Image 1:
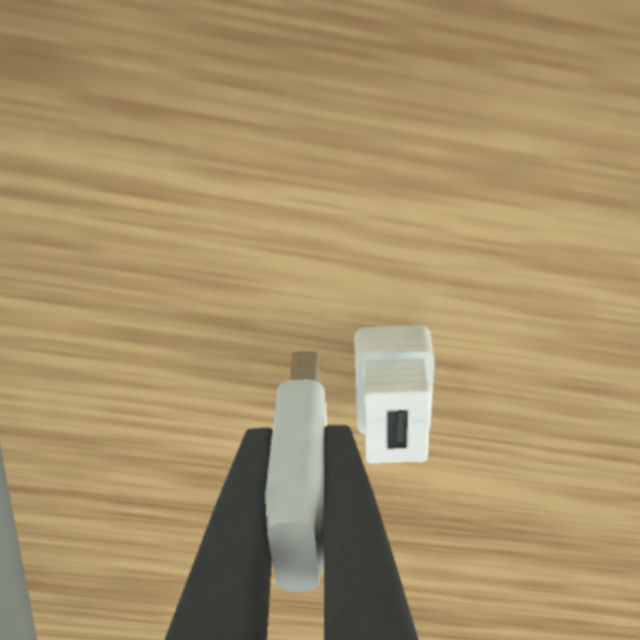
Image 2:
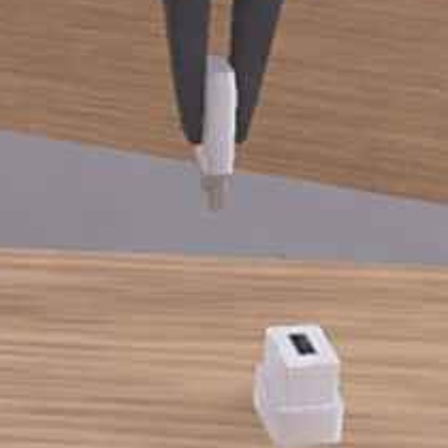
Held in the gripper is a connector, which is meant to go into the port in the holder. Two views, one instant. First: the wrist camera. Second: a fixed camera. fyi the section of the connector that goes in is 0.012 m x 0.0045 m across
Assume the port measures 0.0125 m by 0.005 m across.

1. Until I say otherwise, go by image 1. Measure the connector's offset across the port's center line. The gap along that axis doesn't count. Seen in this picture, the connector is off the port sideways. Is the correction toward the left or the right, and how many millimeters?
Toward the right, 18 mm
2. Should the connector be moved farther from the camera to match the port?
Yes
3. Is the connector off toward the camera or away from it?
toward
